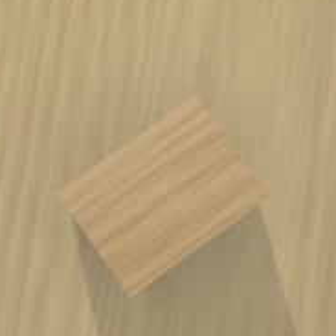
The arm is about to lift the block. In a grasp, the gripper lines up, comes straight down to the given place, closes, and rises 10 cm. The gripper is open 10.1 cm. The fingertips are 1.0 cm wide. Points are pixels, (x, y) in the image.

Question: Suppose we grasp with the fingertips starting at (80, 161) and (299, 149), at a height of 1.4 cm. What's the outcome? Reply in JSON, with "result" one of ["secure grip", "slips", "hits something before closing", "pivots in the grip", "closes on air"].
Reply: {"result": "slips"}
